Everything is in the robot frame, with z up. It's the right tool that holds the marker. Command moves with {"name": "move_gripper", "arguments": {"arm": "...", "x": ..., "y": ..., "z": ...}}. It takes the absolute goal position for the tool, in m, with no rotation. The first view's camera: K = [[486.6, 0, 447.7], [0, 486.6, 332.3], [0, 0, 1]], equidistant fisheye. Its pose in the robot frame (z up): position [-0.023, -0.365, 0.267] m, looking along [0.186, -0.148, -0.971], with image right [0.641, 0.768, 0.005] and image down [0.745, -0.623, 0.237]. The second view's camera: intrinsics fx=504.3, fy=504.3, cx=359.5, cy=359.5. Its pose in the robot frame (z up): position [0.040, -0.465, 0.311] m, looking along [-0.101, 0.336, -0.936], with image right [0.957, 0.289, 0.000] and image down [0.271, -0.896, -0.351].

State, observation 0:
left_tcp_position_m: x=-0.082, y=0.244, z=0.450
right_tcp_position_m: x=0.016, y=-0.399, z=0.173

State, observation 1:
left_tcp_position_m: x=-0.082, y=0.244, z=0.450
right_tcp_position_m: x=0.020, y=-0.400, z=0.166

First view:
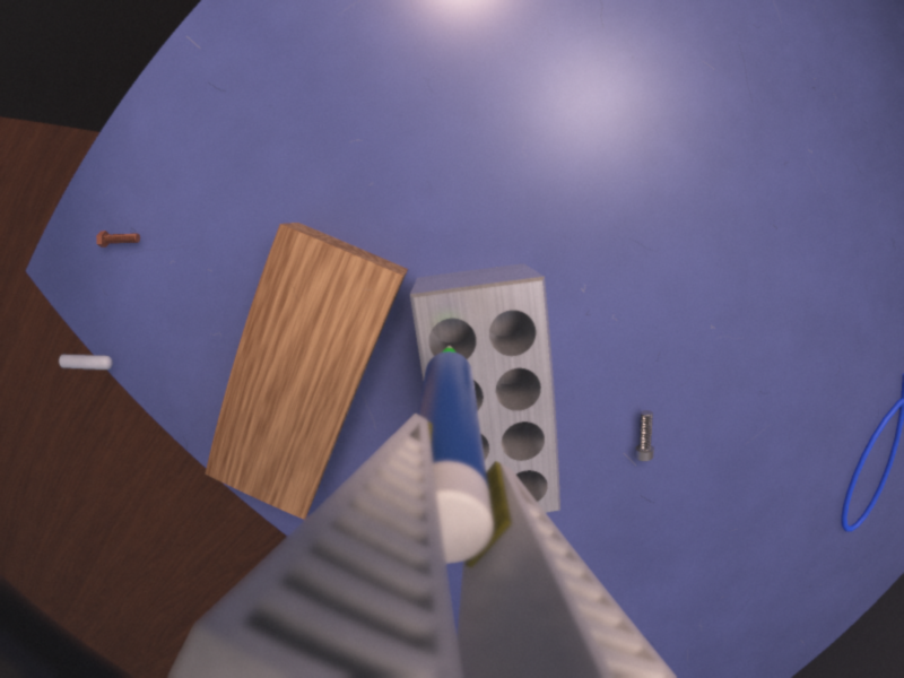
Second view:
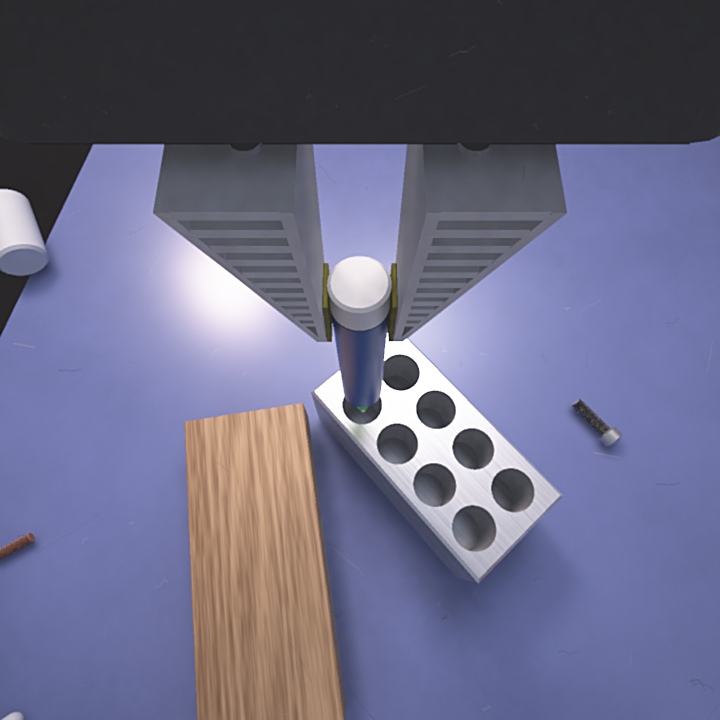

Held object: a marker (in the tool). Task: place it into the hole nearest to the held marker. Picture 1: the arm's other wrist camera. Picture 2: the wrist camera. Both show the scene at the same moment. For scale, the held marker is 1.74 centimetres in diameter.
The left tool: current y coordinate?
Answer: 0.244
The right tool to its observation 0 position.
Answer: {"name": "move_gripper", "arguments": {"arm": "right", "x": 0.016, "y": -0.399, "z": 0.173}}
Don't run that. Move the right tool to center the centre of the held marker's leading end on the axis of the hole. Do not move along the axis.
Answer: {"name": "move_gripper", "arguments": {"arm": "right", "x": 0.019, "y": -0.397, "z": 0.166}}
